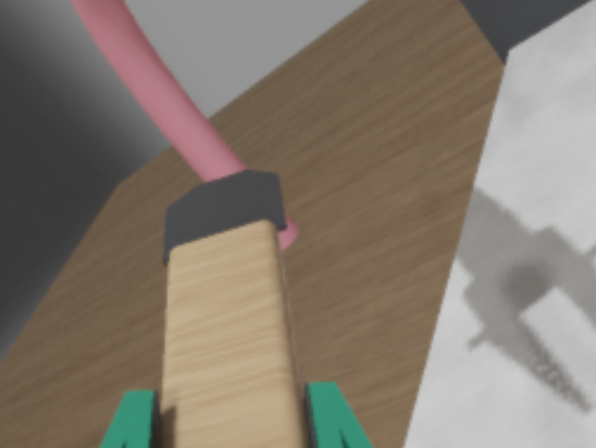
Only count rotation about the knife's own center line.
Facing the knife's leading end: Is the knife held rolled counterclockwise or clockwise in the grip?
clockwise
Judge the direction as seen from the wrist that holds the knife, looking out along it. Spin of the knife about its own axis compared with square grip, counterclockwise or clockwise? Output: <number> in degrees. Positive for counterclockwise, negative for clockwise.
17
